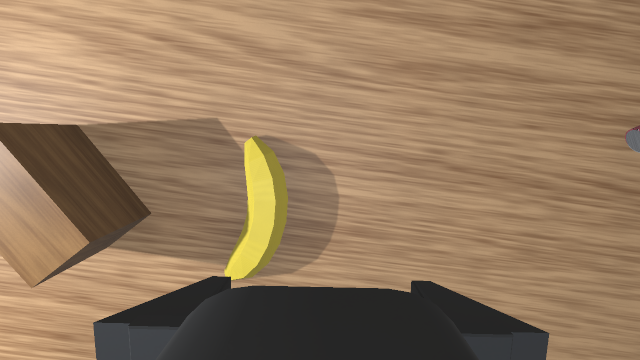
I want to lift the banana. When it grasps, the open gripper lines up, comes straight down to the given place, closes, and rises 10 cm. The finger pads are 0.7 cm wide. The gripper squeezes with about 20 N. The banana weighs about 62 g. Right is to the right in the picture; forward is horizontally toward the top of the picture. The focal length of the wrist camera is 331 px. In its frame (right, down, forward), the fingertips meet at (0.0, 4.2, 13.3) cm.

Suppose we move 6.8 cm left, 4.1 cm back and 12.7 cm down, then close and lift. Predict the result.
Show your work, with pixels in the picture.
Open fingertips: (191, 259) and (281, 261)
Their height above the table: 2.2 cm
Way in: clear.
The fingers overlap it by 0.5 cm from their tips.
They meet a corner or a slope.
That's too steep for friction to hold.
Answer: It slips out of the fingers as they lift.

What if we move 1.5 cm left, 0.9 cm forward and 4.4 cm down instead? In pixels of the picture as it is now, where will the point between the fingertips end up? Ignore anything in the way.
(293, 230)

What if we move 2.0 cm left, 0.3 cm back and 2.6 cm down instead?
(278, 266)

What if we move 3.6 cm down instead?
(321, 253)

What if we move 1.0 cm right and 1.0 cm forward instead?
(347, 261)

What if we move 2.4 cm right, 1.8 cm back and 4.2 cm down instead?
(365, 281)

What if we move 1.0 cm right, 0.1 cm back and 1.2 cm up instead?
(348, 305)

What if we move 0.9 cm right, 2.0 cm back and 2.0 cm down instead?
(340, 305)

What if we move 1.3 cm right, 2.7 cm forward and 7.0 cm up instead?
(389, 324)
